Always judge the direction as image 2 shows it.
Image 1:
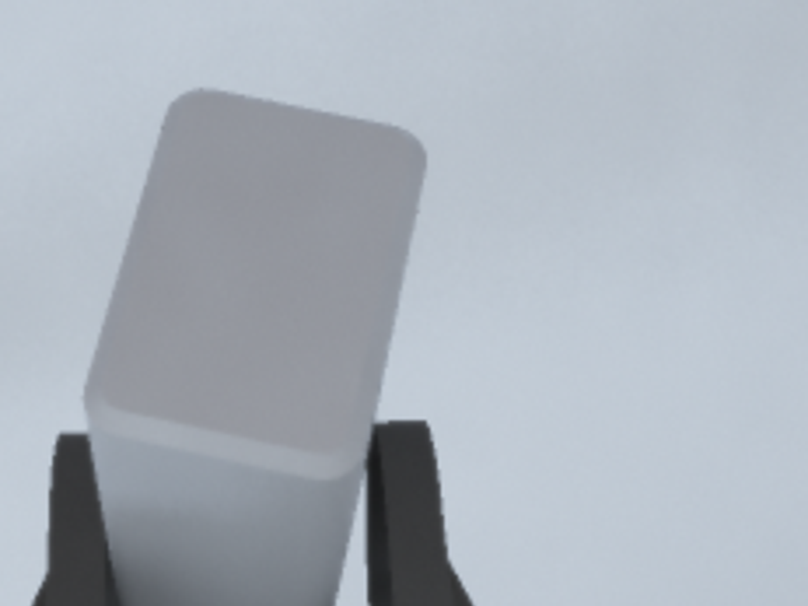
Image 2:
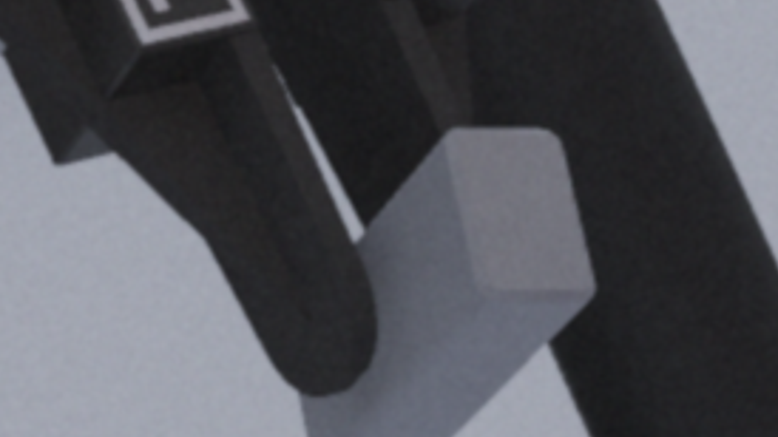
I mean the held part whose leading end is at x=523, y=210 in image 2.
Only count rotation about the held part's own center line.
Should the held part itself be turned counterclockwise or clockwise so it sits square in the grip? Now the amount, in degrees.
counterclockwise, 15°

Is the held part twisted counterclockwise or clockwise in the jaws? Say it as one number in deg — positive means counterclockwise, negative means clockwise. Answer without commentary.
-15
